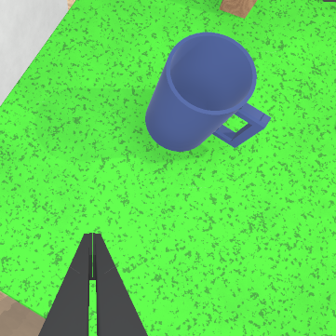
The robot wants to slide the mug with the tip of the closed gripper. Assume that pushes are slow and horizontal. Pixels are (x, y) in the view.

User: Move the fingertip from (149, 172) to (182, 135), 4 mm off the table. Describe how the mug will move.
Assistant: It slides, and turns counterclockwise by about 10° (seen from above).
